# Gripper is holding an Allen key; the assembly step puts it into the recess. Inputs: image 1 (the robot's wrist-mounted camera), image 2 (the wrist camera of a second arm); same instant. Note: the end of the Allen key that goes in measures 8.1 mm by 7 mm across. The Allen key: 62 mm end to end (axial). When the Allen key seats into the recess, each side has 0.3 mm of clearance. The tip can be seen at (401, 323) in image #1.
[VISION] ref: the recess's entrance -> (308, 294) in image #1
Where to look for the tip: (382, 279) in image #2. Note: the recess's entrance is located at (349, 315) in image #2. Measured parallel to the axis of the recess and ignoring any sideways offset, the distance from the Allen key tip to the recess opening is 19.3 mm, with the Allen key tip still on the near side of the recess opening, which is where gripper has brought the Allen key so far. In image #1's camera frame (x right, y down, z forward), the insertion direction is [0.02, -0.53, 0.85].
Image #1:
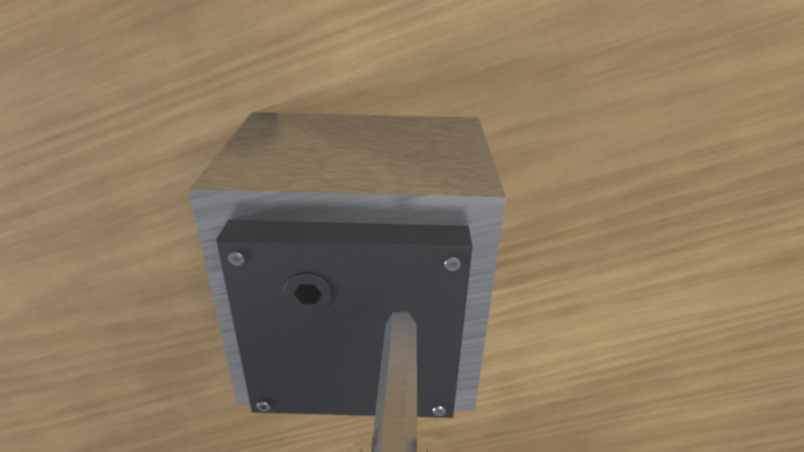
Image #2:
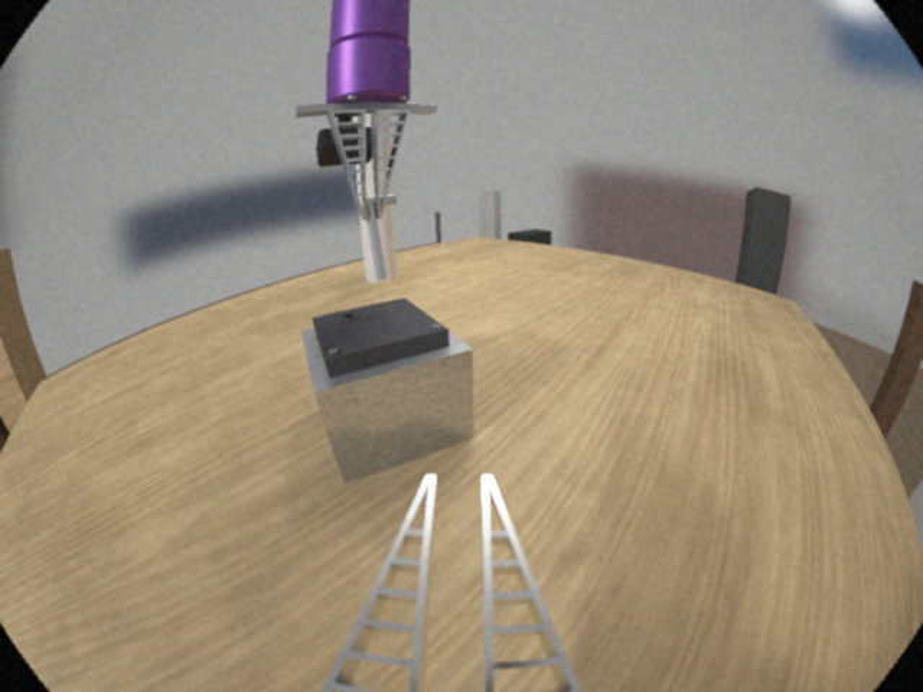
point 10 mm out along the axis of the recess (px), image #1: (302, 316)
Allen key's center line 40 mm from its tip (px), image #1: (395, 422)
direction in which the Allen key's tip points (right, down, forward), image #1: [0.03, -0.29, 0.96]
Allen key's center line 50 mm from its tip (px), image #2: (370, 212)
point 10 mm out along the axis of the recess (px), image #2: (347, 302)
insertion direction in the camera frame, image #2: [0.03, 0.90, 0.44]
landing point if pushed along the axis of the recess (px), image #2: (384, 304)
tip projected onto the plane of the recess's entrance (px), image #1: (402, 279)
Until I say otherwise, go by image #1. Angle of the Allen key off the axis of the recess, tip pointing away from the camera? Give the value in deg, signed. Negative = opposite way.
14
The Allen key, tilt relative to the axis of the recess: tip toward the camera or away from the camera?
away
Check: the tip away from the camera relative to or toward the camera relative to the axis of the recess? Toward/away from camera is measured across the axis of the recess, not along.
toward
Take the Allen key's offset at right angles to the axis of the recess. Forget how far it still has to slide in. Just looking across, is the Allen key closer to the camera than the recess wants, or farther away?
closer
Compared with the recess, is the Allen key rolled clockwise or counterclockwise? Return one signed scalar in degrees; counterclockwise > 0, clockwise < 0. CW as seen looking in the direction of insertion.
2
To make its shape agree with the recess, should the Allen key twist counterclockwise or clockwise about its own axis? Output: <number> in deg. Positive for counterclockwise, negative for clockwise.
-2
